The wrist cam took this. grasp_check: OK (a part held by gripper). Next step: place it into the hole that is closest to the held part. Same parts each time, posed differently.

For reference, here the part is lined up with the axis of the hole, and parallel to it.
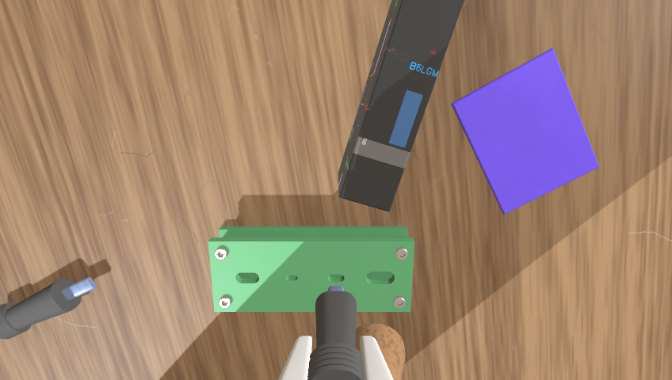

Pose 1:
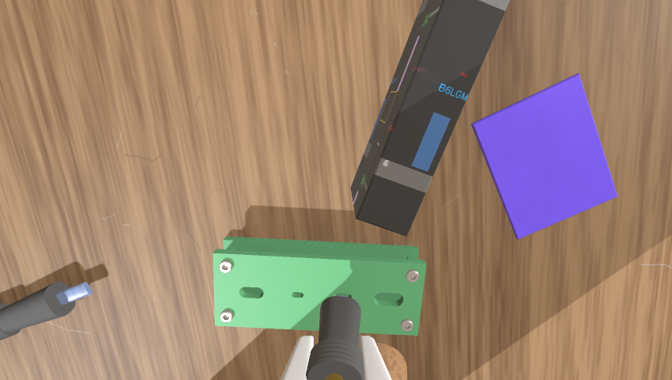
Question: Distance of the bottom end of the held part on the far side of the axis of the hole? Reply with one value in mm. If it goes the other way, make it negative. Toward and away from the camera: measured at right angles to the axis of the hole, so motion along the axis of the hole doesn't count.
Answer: -1.1
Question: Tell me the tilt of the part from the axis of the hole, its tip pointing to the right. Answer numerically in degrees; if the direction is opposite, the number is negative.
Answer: 3
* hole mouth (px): [343, 297]
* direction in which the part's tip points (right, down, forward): [0.05, -0.12, 0.99]
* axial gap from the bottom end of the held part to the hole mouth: 3.0 mm

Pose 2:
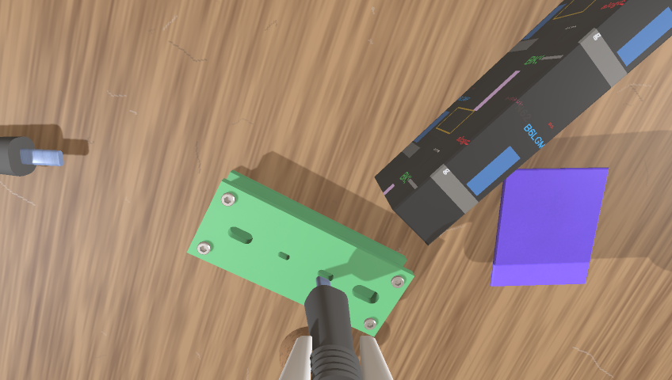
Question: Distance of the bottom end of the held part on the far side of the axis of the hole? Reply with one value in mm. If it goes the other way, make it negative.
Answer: 0.6
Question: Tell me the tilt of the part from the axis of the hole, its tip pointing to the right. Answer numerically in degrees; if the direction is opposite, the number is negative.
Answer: -4
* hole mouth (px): [325, 275]
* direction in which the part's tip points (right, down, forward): [-0.12, -0.35, 0.93]
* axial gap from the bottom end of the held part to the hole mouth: 3.1 mm

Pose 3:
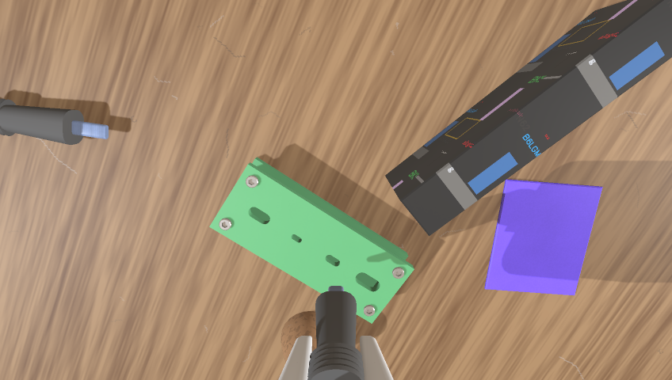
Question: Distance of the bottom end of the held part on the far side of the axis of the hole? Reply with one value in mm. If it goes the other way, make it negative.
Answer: 4.8
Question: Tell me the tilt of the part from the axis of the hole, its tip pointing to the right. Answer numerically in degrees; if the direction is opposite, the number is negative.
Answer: 0
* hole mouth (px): [332, 260]
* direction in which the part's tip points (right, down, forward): [0.00, -0.25, 0.97]
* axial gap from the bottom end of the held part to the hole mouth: 17.5 mm

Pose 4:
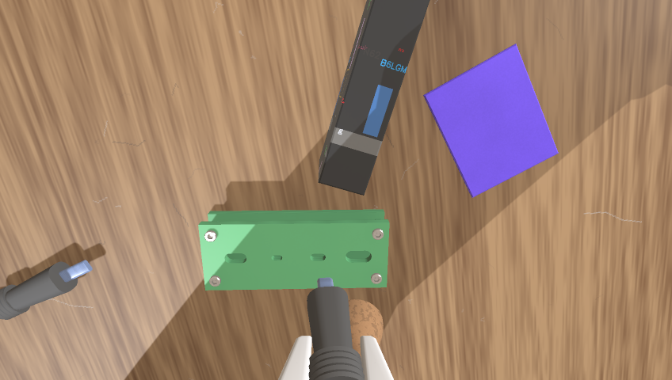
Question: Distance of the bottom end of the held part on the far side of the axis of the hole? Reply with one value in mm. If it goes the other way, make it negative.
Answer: -2.0
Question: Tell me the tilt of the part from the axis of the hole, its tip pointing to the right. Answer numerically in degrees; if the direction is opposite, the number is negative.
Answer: -4
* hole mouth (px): [317, 257]
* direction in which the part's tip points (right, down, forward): [-0.10, -0.35, 0.93]
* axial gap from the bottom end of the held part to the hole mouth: 25.6 mm

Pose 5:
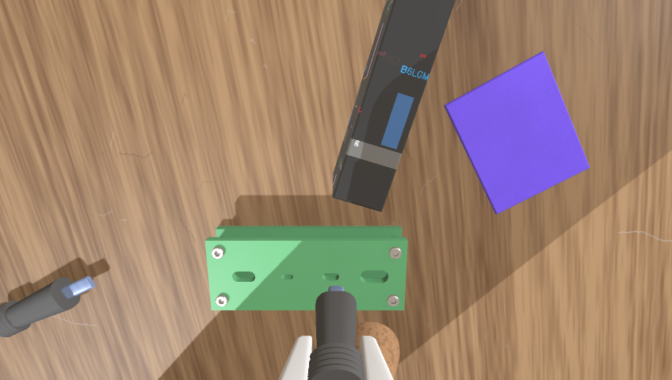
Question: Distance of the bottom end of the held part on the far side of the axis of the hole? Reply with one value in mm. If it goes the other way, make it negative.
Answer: -0.9
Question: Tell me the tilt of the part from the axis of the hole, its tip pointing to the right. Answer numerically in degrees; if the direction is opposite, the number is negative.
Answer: 0
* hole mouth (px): [330, 276]
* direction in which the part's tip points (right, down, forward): [0.00, -0.25, 0.97]
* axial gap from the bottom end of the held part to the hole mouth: 12.5 mm

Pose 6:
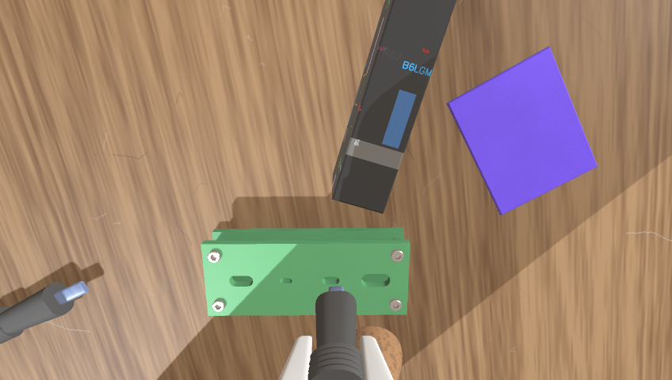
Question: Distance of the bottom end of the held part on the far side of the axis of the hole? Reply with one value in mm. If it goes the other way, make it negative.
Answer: -0.1
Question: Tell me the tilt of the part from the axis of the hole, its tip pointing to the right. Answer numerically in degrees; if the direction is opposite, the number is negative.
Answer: 0
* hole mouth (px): [330, 280]
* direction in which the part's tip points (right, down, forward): [0.00, -0.25, 0.97]
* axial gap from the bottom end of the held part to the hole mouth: 7.3 mm

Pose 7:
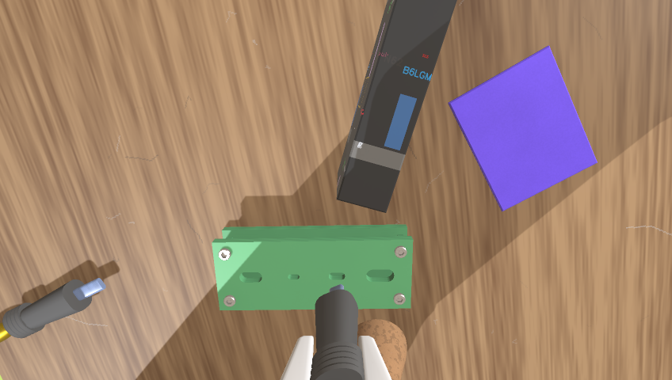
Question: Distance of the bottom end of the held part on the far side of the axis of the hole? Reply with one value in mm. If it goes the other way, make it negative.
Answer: -1.4
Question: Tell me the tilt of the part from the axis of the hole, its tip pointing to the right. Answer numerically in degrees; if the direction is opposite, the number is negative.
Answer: -1
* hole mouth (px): [336, 276]
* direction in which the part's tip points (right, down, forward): [0.00, -0.25, 0.97]
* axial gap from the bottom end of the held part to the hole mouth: 13.5 mm
